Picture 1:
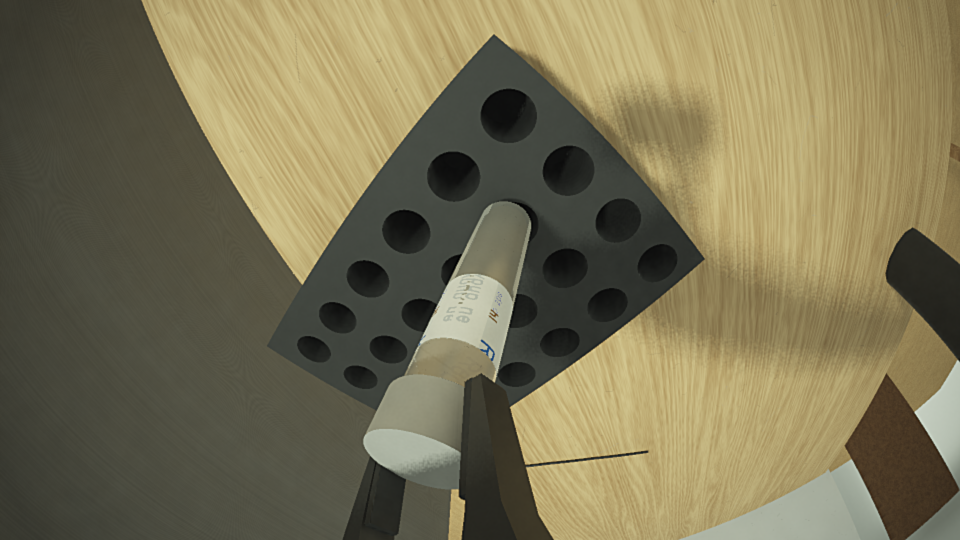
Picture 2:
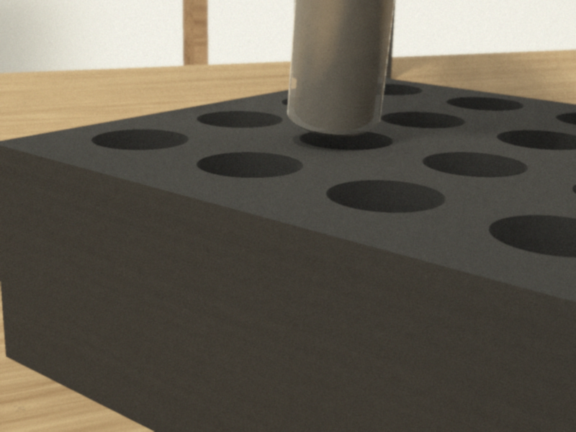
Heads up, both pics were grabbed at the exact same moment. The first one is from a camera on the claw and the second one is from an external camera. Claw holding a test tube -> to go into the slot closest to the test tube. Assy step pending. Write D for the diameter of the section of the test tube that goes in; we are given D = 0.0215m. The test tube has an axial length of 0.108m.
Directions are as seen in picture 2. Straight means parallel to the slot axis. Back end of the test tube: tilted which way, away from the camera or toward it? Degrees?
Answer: Toward the camera, 12°
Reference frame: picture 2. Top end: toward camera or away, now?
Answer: toward
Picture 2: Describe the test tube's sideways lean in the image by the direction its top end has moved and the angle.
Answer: Right, 3°
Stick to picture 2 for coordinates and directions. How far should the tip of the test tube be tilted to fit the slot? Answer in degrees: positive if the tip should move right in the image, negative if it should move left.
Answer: +3°
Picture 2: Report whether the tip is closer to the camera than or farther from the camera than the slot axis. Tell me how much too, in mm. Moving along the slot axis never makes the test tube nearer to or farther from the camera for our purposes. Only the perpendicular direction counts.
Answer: Closer, 4.0 mm
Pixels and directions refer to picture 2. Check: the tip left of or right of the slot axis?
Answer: Left
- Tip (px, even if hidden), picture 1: (505, 223)
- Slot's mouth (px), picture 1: (513, 225)
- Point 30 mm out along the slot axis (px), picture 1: (518, 260)
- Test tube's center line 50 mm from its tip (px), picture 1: (480, 295)
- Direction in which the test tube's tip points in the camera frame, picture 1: [0.22, -0.55, 0.81]
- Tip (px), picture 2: (333, 119)
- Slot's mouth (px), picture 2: (346, 139)
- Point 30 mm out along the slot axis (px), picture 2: (351, 9)
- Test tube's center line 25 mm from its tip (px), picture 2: (343, 13)
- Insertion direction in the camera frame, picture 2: [-0.02, 0.96, 0.30]
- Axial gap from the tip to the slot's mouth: 5.5 mm
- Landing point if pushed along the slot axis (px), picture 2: (332, 142)
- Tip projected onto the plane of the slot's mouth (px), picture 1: (505, 218)
